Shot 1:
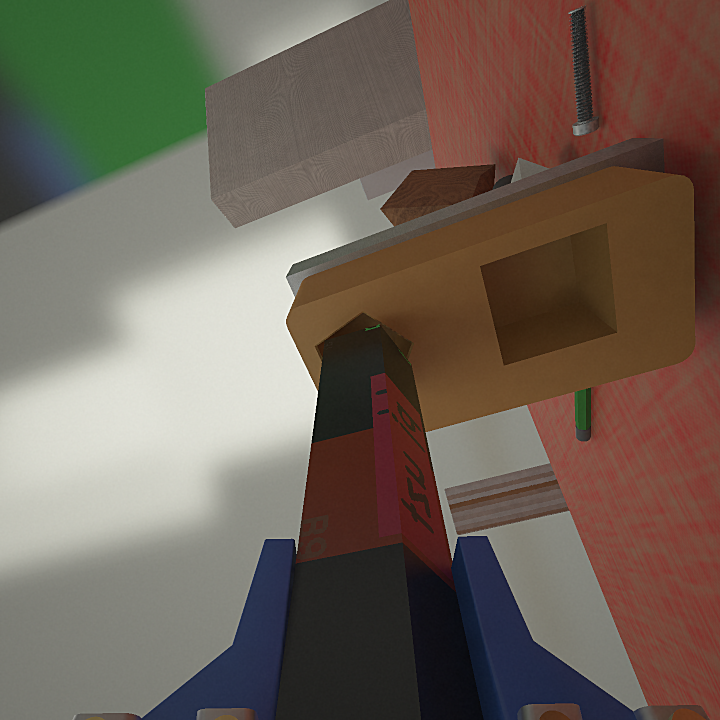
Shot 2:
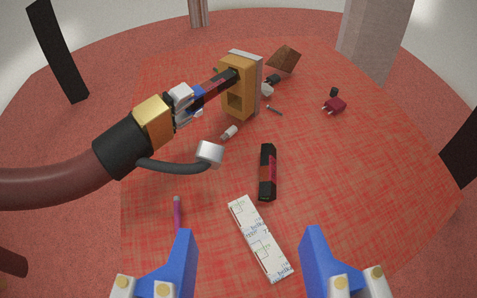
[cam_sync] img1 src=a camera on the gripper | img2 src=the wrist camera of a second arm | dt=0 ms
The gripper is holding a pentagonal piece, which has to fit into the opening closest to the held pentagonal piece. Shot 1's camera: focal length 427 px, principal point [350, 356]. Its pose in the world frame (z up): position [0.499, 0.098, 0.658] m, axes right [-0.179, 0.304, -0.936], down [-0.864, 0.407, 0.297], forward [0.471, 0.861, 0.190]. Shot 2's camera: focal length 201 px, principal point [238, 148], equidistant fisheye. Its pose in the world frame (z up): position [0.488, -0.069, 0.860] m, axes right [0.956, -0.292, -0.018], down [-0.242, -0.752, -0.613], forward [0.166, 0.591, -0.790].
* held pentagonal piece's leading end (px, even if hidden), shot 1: [364, 362]
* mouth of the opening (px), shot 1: [364, 359]
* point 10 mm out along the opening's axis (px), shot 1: [364, 374]
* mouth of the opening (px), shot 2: [233, 74]
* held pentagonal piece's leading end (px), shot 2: [232, 75]
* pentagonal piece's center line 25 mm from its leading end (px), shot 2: [222, 81]
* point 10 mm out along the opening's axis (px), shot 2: [229, 77]
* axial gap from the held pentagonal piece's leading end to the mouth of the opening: 3 mm
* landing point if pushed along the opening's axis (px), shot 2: [233, 74]
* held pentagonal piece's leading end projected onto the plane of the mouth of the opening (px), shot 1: [364, 357]
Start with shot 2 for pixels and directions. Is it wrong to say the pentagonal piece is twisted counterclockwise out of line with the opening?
Yes
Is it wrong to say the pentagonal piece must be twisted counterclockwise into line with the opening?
No
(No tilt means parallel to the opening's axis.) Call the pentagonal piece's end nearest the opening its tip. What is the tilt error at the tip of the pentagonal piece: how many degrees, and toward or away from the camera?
2° toward the camera
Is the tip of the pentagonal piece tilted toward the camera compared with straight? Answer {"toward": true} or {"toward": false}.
{"toward": true}
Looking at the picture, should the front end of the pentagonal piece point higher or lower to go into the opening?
higher
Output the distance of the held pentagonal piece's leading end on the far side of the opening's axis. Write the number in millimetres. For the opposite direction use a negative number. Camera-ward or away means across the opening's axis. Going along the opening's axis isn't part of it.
0
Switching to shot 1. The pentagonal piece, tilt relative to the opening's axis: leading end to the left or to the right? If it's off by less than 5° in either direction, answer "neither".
neither
